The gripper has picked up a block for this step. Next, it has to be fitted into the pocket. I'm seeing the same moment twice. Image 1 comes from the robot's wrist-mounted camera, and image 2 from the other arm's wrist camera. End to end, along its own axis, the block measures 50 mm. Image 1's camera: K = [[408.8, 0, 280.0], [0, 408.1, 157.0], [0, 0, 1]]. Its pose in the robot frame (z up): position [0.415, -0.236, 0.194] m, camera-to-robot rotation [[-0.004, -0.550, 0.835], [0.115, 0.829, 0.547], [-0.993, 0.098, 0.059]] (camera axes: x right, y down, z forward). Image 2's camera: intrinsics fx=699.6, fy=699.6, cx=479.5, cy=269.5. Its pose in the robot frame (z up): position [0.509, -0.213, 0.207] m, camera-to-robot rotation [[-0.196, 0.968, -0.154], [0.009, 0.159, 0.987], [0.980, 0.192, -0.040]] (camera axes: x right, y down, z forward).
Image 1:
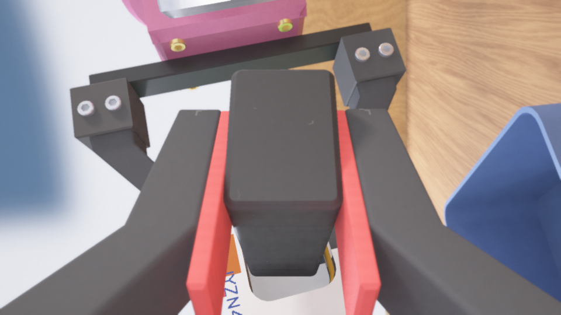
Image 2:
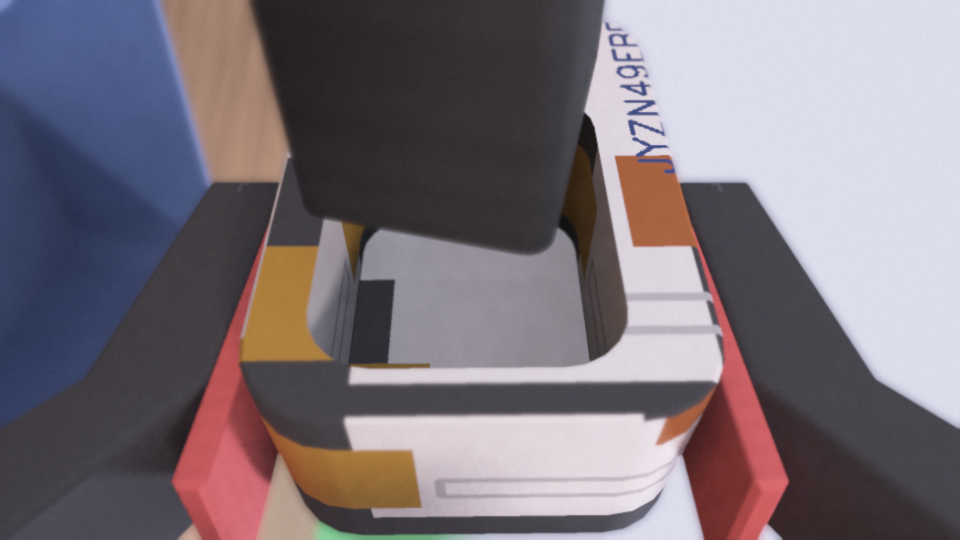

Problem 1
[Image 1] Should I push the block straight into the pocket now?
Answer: Not yet. Twist the block 14° counterclockwise, as seen from its tail end. Then push it straight in.
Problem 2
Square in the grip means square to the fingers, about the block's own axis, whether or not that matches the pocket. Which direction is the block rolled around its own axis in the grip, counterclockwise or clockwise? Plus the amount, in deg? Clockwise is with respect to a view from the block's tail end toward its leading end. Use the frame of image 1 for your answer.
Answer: 0°
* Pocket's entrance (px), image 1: (283, 237)
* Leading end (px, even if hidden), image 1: (283, 229)
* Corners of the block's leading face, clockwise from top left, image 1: (256, 189), (310, 189), (313, 273), (253, 273)
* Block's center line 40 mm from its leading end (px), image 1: (283, 160)
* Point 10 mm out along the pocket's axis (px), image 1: (283, 226)
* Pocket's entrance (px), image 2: (467, 208)
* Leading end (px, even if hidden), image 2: (466, 129)
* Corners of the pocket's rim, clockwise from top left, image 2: (346, 96), (588, 94), (638, 366), (296, 369)
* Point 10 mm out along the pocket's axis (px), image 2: (466, 108)
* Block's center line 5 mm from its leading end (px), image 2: (465, 70)
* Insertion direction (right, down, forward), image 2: [0.00, 0.64, 0.77]
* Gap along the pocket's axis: 8.0 mm
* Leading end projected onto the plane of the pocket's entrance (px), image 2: (467, 206)
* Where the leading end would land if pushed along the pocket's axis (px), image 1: (283, 237)
